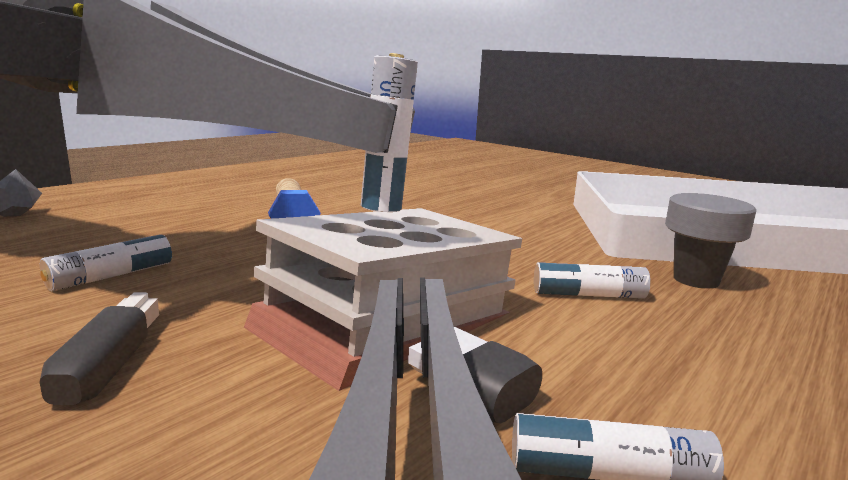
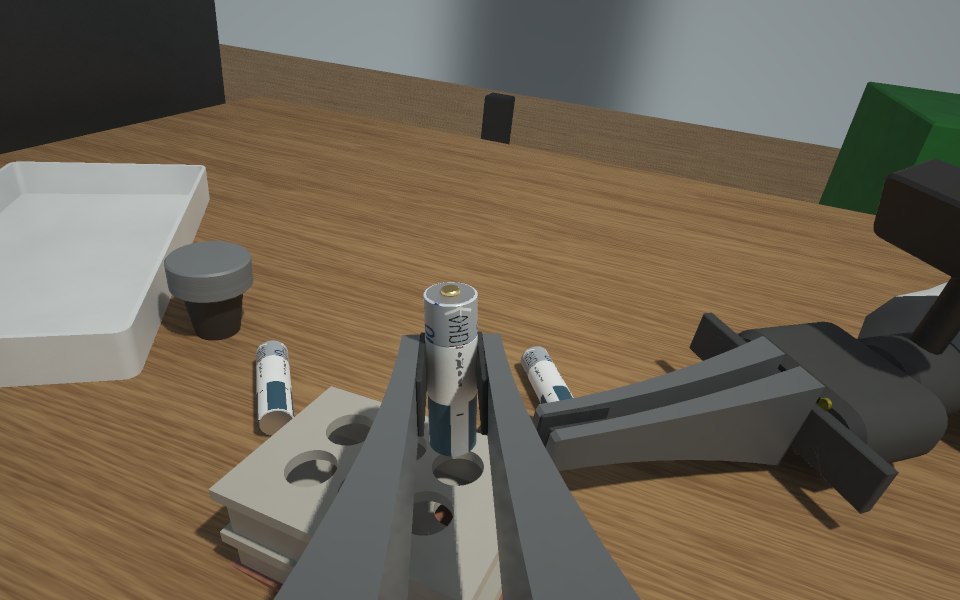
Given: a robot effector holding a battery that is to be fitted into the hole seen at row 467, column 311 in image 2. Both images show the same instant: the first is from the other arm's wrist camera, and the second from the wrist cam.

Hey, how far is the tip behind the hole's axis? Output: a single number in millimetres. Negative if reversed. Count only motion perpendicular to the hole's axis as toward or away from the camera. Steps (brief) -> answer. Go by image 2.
Image 2: tip at (452, 441), hole at (311, 467)
Image 1: tip at (381, 208), hole at (420, 220)
Let g be the gap along the axis, d the offset away from image 2's camera, and s the offset to the right in image 2
s ≈ 43.4 mm
In image 2 it looks -1.7 mm out along the axis: 0.75 g + 0.65 d - 0.1 s = -1.7
In image 1 it looks -14.0 mm across the axis (right is positive): 0.99 d - 0.11 s = -14.0
Solving: g = 11.6 mm, d = -9.3 mm
So: -9.3
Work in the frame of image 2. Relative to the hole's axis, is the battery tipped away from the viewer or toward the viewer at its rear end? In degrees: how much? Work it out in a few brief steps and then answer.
If it were straight, the battery would be seen about 49° from end-on
It's seen about 49° from end-on
Its rear end leans 49 - 49 = 0°
So: 0 degrees
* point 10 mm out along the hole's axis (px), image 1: (423, 197)
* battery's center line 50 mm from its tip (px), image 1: (396, 58)
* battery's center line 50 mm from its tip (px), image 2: (450, 292)
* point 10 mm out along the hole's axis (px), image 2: (307, 442)
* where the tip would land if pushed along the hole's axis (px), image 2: (453, 469)
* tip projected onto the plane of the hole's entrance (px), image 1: (377, 240)
